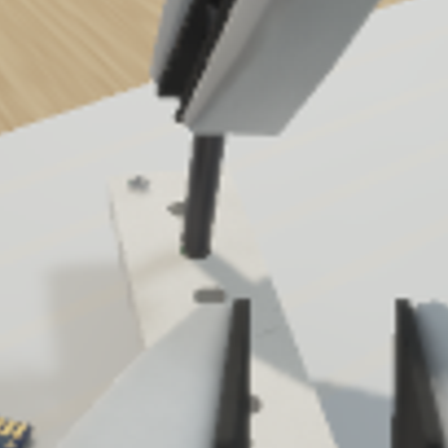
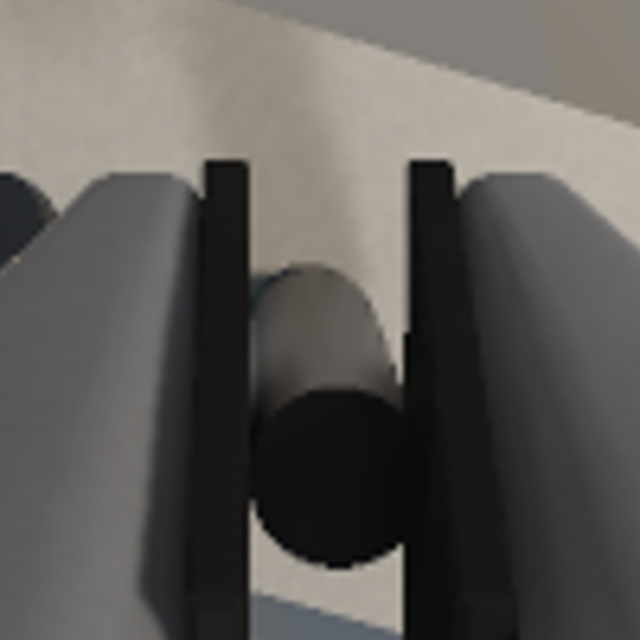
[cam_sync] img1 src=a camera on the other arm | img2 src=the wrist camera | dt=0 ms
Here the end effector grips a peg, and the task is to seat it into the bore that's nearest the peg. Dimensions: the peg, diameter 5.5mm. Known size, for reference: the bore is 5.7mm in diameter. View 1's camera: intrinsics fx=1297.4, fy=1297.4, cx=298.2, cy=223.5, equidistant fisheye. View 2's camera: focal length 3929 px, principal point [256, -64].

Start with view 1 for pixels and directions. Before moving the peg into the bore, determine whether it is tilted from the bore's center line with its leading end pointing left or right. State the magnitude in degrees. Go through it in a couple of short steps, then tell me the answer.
Leading end at [195, 242]
20 mm back along its center line: [207, 152]
If it were straight, that would be at [198, 142]
The difference has a component of 9.4 px right
At about 6.0 px/mm, that's 9.4 / 6.0 = 1.6 mm
Its tail end leans asin(1.6 / 20) = 5° that way, so its leading end points left
Answer: 5° left
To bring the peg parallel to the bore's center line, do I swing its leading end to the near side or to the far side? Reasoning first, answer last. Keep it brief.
Leading end at [195, 242]
20 mm back along its center line: [207, 152]
If it were straight, that would be at [198, 142]
The difference has a component of 8.5 px to the near side
At about 2.9 px/mm, that's 8.5 / 2.9 = 2.9 mm
Its tail end leans asin(2.9 / 20) = 8° that way, so its leading end points to the far side
Answer: Near side
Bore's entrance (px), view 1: [195, 250]
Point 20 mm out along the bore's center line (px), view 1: [198, 151]
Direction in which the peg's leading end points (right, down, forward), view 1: [-0.15, 0.75, 0.64]
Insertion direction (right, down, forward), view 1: [-0.06, 0.84, 0.53]
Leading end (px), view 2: [314, 333]
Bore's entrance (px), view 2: [307, 330]
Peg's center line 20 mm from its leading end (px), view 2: [322, 380]
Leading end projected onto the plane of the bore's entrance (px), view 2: [306, 329]
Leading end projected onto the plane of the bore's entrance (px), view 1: [195, 250]
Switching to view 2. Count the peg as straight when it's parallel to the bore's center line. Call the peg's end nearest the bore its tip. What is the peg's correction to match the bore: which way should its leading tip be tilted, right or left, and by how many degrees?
Left, 10 degrees
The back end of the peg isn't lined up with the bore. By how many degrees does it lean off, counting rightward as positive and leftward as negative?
-10°
